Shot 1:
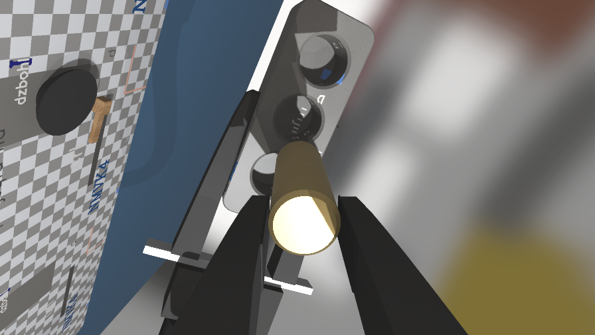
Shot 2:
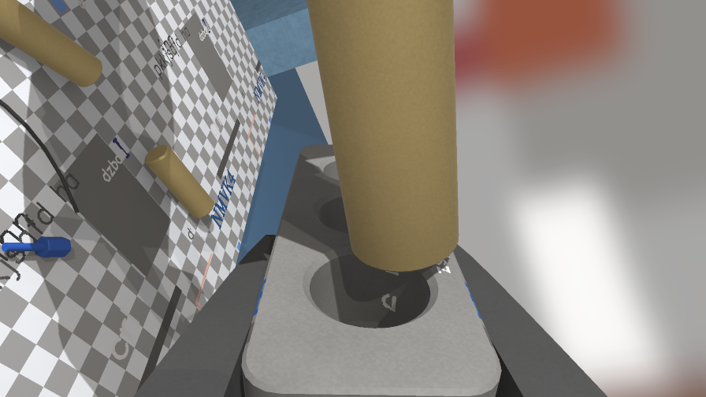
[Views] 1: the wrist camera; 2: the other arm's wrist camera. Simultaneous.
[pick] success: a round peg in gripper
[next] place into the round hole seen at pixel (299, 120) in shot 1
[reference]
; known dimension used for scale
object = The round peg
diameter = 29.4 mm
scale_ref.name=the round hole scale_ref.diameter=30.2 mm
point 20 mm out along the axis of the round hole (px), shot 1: (306, 126)
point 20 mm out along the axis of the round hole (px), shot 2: (366, 152)
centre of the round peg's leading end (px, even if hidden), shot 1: (298, 162)

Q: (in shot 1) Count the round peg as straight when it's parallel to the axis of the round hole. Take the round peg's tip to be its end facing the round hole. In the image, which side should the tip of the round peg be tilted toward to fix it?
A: Left
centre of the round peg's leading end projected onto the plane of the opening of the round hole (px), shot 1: (298, 161)
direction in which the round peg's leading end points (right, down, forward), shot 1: [0.00, -0.30, 0.95]
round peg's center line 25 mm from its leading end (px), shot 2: (395, 160)
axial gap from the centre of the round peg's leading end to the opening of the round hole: 3 mm

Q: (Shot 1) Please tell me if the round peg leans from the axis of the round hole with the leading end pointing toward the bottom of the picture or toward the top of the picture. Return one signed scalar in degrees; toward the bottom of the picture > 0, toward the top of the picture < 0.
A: 1

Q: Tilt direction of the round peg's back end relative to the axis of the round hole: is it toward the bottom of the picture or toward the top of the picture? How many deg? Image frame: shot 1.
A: 1° up
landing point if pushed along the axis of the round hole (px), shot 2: (403, 250)
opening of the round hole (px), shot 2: (363, 209)
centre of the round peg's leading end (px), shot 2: (404, 242)
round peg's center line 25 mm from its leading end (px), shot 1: (300, 174)

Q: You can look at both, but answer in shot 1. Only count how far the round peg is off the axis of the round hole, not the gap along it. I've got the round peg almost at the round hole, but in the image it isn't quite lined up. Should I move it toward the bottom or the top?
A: top

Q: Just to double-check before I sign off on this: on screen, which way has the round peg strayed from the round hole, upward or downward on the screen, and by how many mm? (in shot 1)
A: Downward, 27 mm
